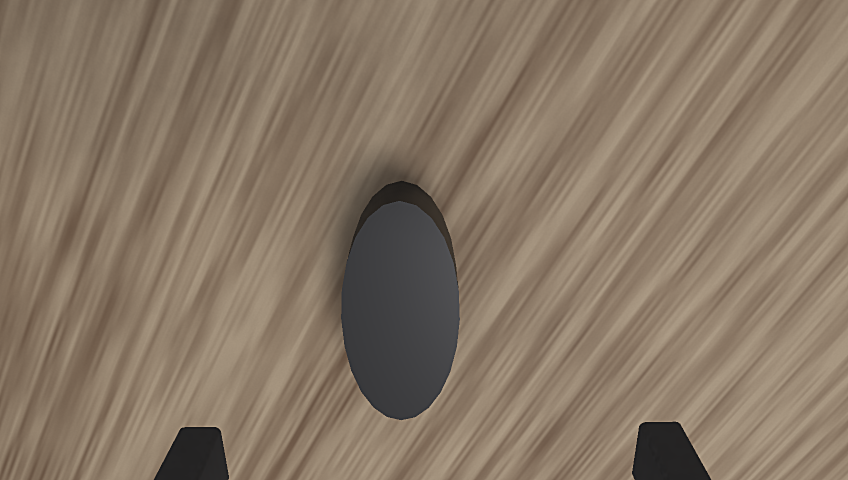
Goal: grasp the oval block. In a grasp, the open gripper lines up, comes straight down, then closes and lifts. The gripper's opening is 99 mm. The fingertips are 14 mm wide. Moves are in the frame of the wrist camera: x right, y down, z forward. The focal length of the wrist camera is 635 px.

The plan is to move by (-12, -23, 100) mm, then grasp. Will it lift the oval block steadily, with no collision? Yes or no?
Yes

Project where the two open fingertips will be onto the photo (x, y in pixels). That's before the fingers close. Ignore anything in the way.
(273, 311) and (521, 308)

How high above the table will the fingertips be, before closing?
19 mm
